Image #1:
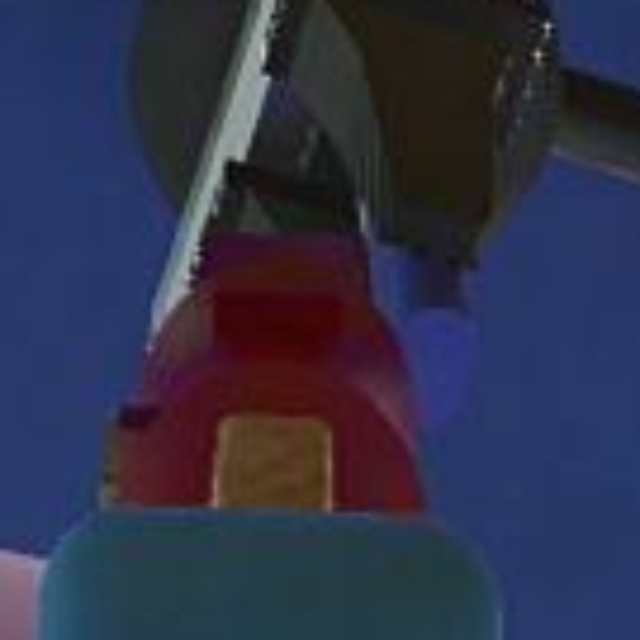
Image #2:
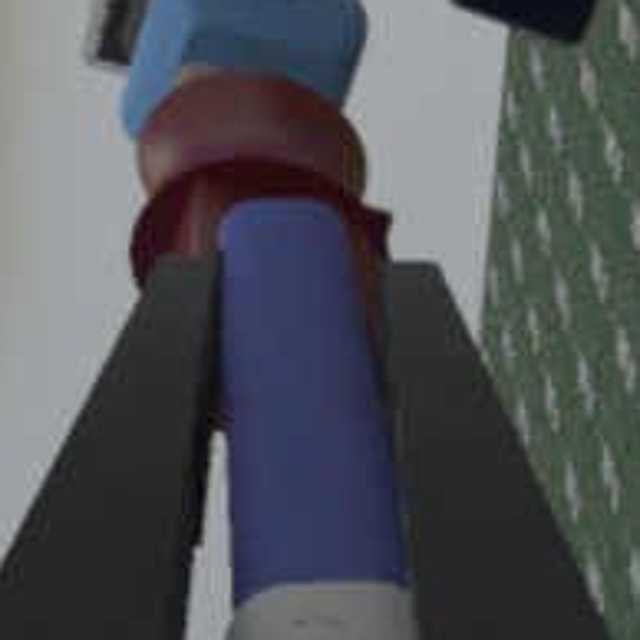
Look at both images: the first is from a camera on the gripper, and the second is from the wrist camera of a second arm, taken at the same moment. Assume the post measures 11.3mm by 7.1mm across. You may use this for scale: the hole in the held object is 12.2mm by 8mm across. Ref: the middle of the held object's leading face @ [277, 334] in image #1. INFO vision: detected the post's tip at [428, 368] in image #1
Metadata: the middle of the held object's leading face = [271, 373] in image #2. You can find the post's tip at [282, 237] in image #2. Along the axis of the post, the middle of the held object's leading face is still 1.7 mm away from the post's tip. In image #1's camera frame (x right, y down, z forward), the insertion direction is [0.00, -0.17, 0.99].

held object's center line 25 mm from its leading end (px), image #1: [274, 434]
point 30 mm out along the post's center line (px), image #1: [446, 494]
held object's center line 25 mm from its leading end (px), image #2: [260, 251]
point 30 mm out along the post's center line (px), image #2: [267, 113]
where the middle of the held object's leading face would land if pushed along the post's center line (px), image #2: [272, 382]
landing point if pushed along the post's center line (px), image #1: [277, 328]
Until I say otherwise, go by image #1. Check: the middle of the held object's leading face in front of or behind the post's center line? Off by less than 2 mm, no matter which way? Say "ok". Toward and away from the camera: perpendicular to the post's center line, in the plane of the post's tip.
in front
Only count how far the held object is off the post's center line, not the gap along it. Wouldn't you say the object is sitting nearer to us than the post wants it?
Yes
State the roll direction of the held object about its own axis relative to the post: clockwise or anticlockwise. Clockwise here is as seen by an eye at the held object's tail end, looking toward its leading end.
anticlockwise
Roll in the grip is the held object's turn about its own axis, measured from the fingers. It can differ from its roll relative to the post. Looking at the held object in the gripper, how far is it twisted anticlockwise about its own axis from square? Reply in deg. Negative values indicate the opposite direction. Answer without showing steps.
0
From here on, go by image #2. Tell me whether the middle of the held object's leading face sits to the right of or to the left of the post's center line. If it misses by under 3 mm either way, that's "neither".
neither
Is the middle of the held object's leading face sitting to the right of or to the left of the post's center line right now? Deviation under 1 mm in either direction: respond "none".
left
